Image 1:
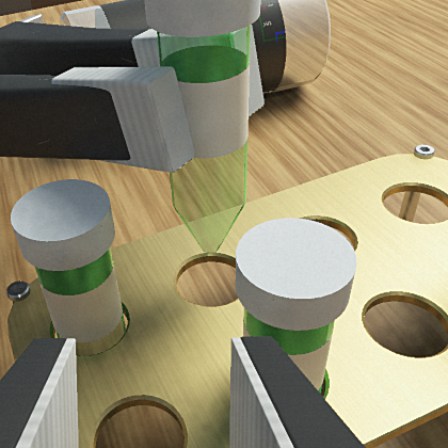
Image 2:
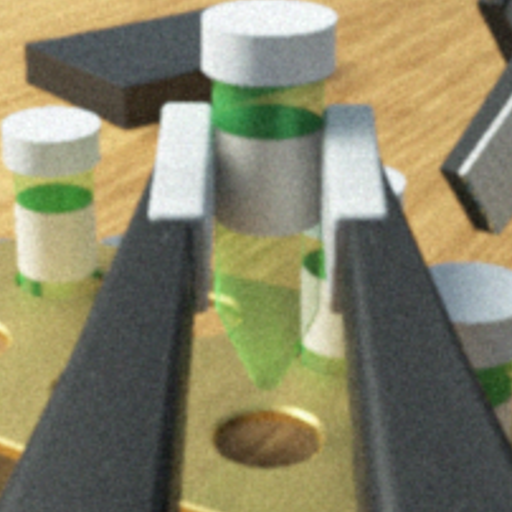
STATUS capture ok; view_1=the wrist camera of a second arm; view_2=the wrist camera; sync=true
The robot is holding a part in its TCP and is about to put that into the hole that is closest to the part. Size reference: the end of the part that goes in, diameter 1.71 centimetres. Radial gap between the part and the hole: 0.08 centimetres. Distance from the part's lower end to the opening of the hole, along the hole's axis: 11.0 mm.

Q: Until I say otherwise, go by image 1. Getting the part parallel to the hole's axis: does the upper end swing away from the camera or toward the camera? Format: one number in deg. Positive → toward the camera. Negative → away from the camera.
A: 0
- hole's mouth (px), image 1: (211, 278)
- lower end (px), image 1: (210, 247)
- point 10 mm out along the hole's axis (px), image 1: (210, 250)
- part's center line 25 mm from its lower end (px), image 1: (207, 164)
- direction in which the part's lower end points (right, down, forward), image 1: [0.09, 0.75, 0.65]
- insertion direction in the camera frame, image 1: [0.09, 0.75, 0.65]
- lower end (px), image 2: (267, 383)
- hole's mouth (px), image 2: (267, 435)
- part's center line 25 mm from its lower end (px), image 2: (268, 254)
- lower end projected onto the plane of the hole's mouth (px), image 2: (267, 435)
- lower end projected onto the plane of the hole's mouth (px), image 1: (211, 278)

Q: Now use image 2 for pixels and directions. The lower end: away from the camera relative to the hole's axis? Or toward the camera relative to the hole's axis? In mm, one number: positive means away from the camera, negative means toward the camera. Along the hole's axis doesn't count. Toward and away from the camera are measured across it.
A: 0.0

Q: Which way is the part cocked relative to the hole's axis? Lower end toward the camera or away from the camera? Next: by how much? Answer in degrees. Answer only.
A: 0°
